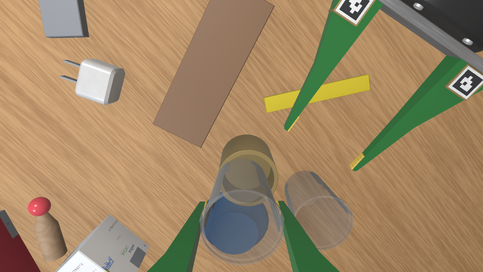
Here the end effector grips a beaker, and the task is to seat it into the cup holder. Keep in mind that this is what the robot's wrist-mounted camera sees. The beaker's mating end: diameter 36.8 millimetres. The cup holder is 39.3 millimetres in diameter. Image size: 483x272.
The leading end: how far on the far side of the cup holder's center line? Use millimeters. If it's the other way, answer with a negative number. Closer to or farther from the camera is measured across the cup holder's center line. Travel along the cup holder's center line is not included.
0.0
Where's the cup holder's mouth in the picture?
[248, 179]
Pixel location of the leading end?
[241, 181]
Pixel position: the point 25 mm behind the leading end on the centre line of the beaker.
[241, 198]
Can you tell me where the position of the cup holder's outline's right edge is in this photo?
[274, 177]
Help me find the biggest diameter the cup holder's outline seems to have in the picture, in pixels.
52 px
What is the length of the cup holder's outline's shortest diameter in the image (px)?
48 px
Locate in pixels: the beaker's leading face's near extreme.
[239, 158]
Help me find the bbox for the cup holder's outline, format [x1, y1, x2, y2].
[222, 154, 274, 202]
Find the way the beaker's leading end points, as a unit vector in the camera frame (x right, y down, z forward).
[0.00, -0.26, 0.96]
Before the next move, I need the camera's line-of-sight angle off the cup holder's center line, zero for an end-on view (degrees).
24°
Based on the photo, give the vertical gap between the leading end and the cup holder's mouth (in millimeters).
4.2 mm
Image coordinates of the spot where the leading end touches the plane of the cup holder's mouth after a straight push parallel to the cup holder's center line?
[241, 179]
